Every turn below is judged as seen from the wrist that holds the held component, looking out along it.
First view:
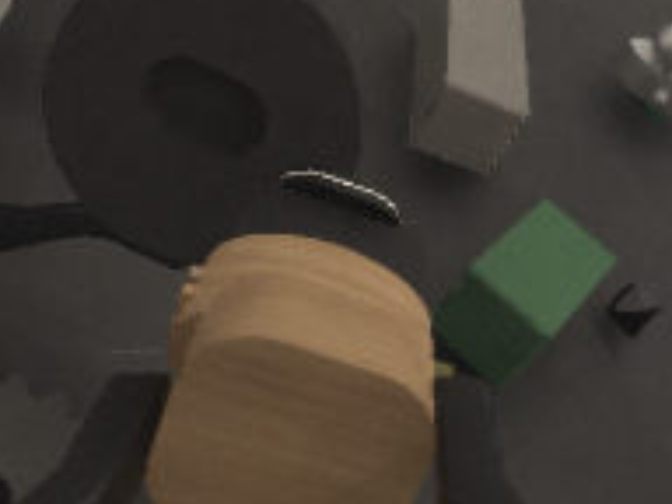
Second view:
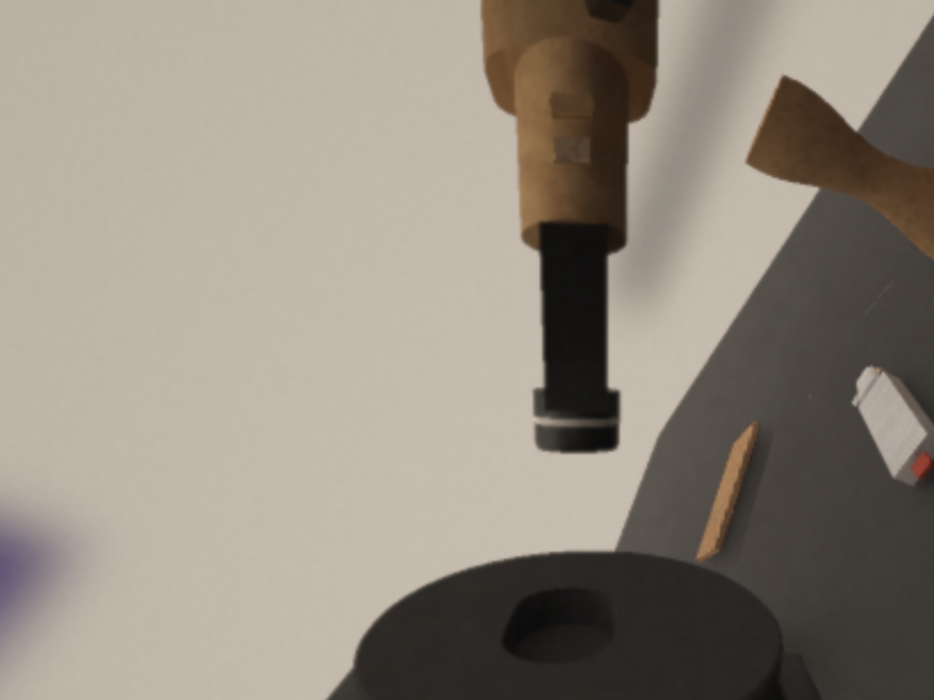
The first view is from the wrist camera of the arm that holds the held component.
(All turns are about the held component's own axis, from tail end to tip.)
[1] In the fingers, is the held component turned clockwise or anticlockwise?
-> clockwise

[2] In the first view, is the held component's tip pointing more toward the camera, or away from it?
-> away
